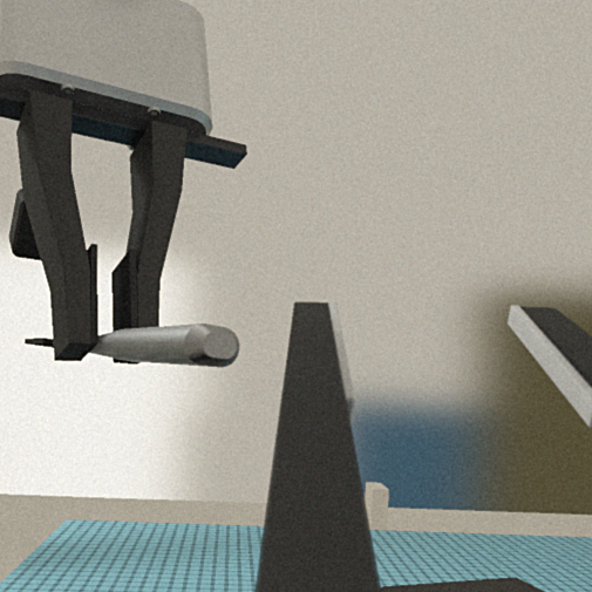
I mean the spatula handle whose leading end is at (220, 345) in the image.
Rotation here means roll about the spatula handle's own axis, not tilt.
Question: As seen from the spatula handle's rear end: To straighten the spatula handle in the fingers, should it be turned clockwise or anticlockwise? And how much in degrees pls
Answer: clockwise, 5 deg
